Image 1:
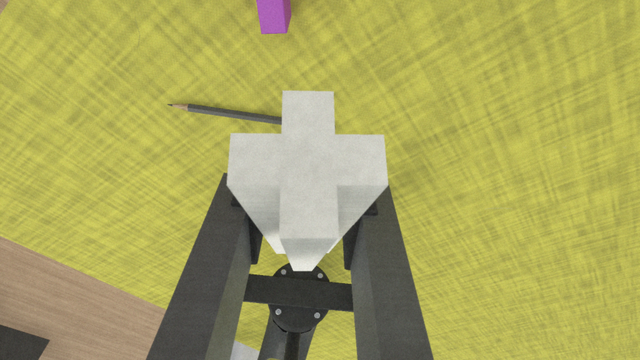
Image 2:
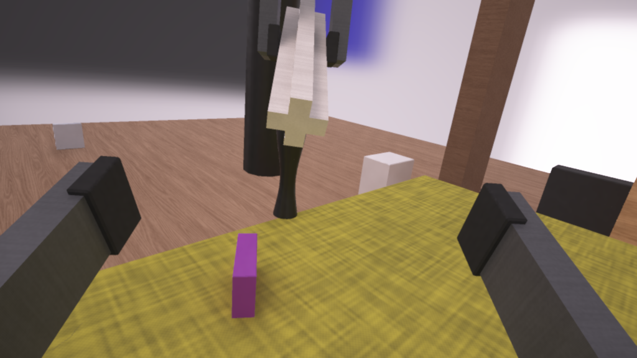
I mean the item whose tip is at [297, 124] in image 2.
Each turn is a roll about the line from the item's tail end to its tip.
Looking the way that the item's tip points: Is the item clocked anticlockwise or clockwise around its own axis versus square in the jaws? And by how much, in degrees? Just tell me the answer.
4 degrees anticlockwise

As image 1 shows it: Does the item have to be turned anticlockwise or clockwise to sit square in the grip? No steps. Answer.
Clockwise

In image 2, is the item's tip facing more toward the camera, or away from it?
Toward

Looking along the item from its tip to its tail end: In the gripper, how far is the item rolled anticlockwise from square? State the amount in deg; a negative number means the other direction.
-4

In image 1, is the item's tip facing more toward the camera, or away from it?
Away

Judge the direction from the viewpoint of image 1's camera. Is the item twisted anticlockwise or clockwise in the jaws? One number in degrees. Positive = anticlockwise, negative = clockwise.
4
